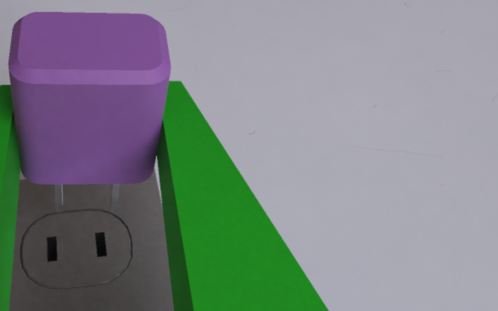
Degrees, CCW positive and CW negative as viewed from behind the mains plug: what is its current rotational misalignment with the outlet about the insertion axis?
-3.7°
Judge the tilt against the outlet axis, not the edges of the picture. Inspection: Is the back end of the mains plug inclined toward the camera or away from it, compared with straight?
The back end is inclined 3.5° toward the camera.
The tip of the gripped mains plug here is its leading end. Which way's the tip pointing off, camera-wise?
Away from the camera.
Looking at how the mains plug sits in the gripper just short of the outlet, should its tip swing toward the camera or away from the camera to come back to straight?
Its tip should swing 3.5° toward the camera.
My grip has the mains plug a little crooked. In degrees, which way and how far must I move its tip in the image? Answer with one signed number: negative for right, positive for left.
-2.3°
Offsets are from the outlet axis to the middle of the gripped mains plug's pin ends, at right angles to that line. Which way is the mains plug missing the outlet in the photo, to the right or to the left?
It's missing it to the right.
